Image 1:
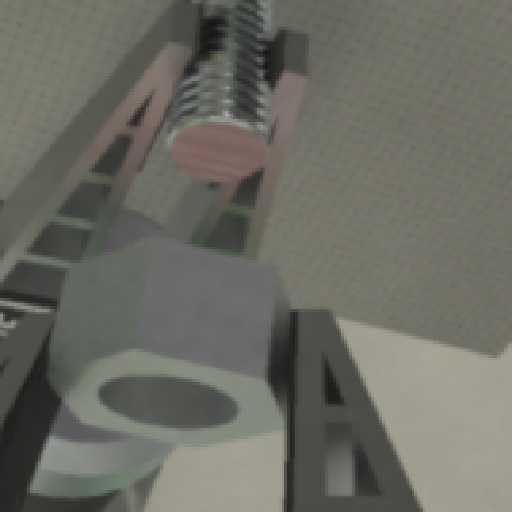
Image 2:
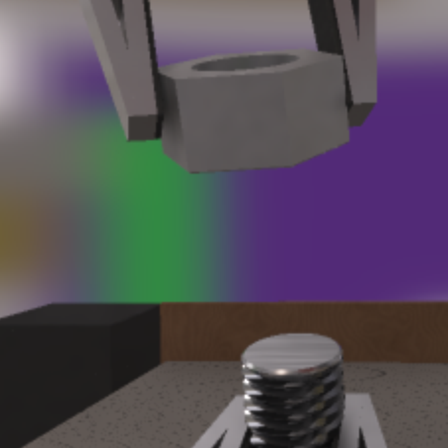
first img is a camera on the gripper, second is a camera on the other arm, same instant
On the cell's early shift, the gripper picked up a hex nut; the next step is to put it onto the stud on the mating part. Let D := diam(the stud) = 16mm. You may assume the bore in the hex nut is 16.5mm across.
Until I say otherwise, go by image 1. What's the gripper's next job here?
Tilt the hex nut's tail end 4.1° right and 5.5° towards the camera, pivoting on its leading end. Move the hex nut 2.9 mm right and 10.0 mm away from the camera. Then push it straight on.

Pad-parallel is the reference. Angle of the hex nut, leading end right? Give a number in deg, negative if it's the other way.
4.7

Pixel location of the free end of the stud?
x=217, y=152

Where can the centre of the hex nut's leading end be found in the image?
x=185, y=293

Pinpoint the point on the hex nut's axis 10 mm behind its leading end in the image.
x=173, y=372

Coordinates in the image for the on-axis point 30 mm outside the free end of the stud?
x=206, y=335

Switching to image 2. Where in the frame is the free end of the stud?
x=292, y=350

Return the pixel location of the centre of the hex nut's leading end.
x=256, y=148

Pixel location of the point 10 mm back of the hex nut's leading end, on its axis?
x=248, y=85

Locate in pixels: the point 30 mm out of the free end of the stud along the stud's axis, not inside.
x=282, y=156

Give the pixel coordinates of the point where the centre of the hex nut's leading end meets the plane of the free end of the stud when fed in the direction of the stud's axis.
x=266, y=330

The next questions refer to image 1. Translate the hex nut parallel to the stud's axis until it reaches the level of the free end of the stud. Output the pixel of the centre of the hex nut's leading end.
x=200, y=107
